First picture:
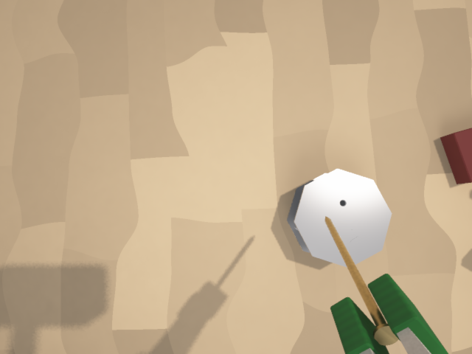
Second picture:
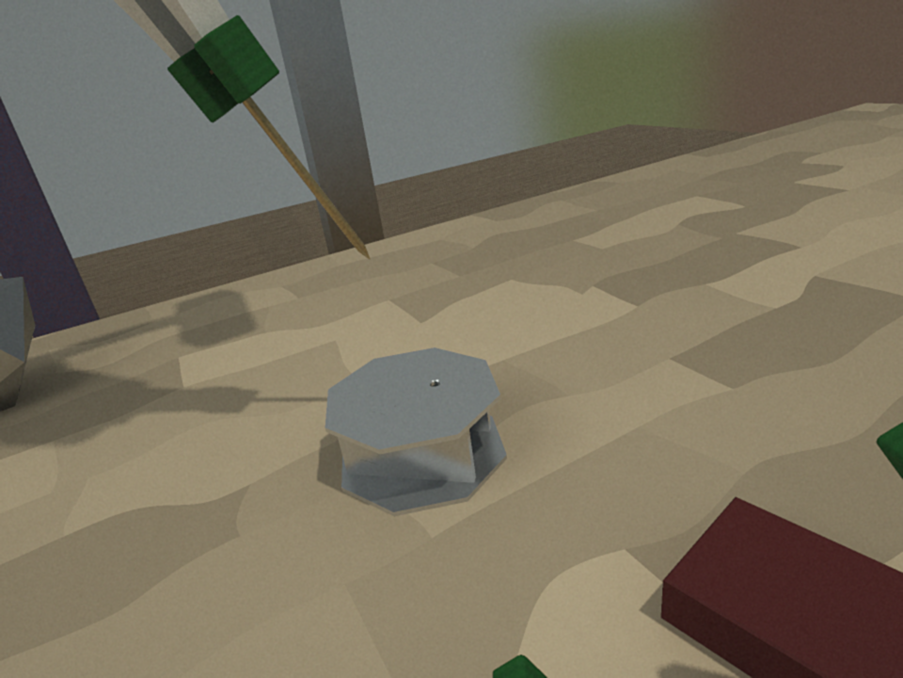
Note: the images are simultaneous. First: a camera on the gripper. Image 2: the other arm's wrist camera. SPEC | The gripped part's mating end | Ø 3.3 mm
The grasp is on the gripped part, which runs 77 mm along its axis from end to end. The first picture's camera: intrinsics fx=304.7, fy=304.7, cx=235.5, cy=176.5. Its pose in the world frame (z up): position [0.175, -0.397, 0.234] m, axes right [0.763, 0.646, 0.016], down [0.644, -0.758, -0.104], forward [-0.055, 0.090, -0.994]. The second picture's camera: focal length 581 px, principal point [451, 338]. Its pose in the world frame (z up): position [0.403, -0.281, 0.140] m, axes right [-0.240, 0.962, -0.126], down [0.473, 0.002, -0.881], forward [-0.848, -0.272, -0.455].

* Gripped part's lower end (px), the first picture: [325, 216]
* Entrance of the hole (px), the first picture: [343, 203]
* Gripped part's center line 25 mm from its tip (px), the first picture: [338, 241]
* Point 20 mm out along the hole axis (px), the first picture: [355, 202]
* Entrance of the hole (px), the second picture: [434, 383]
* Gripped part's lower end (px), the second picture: [369, 259]
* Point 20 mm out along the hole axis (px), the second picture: [426, 335]
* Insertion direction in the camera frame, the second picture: [0.13, 0.88, 0.46]
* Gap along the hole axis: 44.0 mm
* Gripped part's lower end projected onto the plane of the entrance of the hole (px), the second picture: [390, 362]
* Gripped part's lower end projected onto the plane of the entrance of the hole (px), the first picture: [305, 214]
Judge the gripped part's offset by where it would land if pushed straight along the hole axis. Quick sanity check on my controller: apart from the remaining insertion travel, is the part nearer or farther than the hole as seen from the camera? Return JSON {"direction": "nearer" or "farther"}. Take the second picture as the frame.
{"direction": "farther"}
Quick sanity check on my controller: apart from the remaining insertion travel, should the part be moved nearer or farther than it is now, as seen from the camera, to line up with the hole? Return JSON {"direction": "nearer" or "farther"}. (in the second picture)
{"direction": "nearer"}
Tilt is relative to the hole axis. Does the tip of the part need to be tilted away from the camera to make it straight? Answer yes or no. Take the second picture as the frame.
no
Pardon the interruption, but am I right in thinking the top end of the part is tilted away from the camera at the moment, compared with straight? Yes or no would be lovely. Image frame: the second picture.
No
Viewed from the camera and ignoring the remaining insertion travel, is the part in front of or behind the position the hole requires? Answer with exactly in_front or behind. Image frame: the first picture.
in_front
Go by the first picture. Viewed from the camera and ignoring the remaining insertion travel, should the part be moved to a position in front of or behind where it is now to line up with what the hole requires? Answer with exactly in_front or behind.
behind
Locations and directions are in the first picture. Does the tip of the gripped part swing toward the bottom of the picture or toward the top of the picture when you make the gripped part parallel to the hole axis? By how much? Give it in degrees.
25.0° down
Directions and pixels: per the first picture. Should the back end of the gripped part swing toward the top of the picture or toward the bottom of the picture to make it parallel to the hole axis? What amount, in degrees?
25.0° up
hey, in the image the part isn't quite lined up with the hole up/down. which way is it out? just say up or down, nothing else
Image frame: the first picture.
down
